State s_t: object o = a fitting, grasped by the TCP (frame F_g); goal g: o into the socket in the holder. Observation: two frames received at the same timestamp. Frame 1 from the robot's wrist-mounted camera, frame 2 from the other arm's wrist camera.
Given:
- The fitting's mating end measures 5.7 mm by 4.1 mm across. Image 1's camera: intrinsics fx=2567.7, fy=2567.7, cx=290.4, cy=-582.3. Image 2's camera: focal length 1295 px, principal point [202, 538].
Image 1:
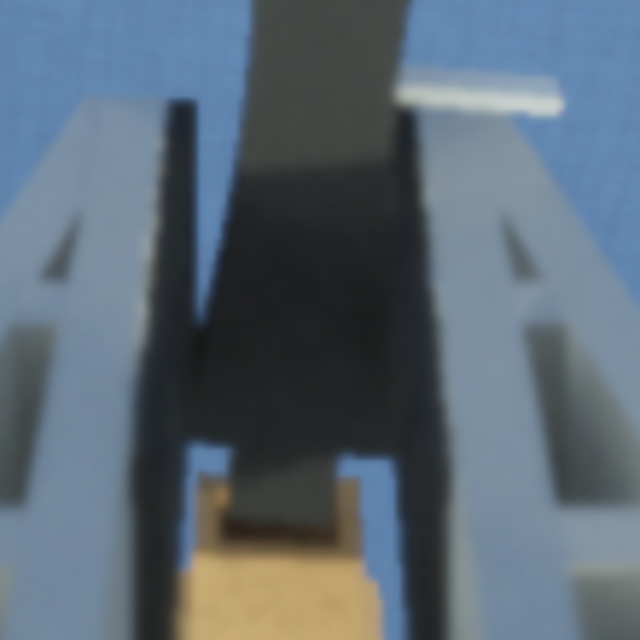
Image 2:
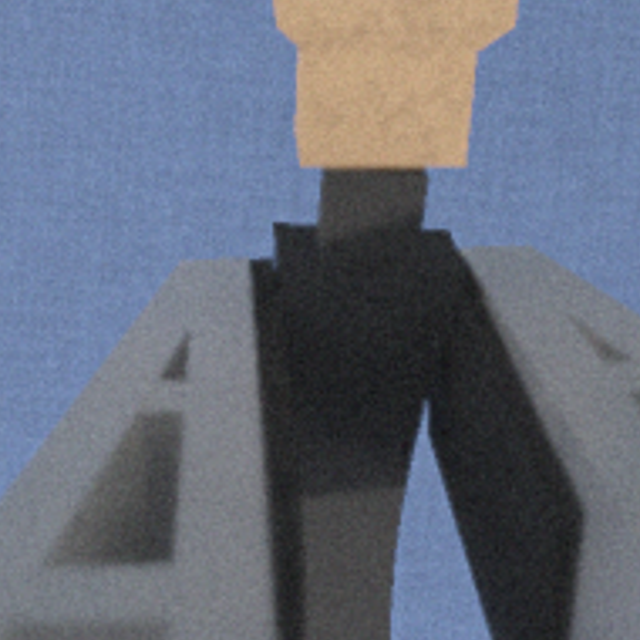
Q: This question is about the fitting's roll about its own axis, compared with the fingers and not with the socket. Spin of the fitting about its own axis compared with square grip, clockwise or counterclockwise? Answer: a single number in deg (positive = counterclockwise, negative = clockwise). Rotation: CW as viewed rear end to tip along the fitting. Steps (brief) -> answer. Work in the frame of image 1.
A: Across its tip, its midline runs from [226, 495] to [331, 504]
Square in the fingers, that would run from [226, 495] to [331, 504]
So it's rolled about 0°
Answer: 0
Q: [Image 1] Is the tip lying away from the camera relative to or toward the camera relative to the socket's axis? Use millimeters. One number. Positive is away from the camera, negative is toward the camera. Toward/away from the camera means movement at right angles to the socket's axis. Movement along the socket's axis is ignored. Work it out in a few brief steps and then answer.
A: Image 1: tip at [279, 500], socket at [278, 516]
Image 2: tip at [375, 161], socket at [376, 148]
Let g be the gap along the axis, d the offset away from image 1's camera, and s the offset to the right in image 1
s ≈ 0.0 mm
In image 1 it looks 0.8 mm out along the axis: 0.83 g + 0.56 d = 0.8
In image 2 it looks 0.7 mm out along the axis: 0.97 g - 0.25 d + 0.04 s = 0.7
Solving: g = 0.8 mm, d = 0.3 mm
Answer: 0.3
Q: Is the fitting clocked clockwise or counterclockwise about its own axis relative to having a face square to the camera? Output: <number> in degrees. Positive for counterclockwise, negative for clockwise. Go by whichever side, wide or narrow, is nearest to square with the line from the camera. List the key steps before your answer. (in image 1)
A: Across its tip, its midline runs from [226, 495] to [331, 504]
Square to the camera, that would run from [226, 493] to [331, 506]
So it's rolled about 3° counterclockwise
Answer: 3
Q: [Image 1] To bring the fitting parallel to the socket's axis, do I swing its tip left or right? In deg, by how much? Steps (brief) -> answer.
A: Tip at [279, 500]
20 mm back along its center line: [313, 151]
If it were straight, that would be at [297, 153]
The difference has a component of 16.1 px right
At about 19.21 px/mm, that's 16.1 / 19.21 = 0.8 mm
Its rear end leans asin(0.8 / 20) = 2° that way, so its tip points left
Answer: 2 deg right
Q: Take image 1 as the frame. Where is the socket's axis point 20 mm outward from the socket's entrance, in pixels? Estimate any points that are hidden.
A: [296, 169]
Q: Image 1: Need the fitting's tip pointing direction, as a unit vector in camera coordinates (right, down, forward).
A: [-0.09, 0.98, 0.17]
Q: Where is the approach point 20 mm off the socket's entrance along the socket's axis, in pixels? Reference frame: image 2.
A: [356, 461]
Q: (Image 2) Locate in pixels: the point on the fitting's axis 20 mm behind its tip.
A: [341, 467]
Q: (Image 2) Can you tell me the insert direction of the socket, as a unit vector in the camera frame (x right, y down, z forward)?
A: [0.00, -0.85, -0.52]
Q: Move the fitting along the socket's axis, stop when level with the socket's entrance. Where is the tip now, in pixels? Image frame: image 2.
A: [376, 147]
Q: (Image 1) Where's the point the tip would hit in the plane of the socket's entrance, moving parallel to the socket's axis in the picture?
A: [278, 513]
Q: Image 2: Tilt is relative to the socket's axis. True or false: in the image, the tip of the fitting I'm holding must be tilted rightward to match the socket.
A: False
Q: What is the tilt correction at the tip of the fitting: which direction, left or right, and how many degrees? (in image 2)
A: Left, 3°
